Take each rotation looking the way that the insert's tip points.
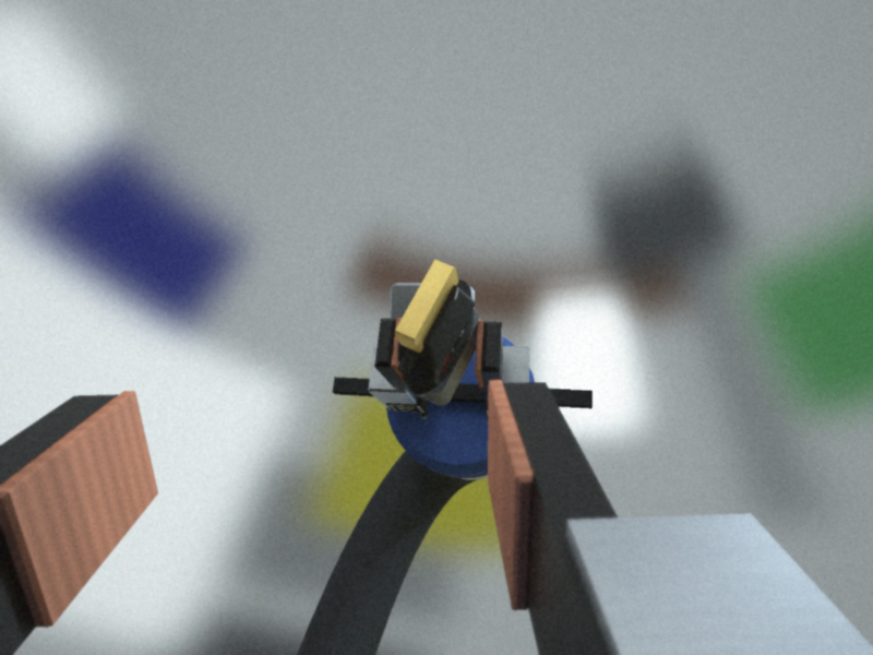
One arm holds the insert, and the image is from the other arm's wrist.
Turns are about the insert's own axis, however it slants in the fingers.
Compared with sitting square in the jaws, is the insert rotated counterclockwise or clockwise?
Counterclockwise
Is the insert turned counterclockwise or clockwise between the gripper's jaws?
Counterclockwise
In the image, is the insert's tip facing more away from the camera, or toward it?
Toward
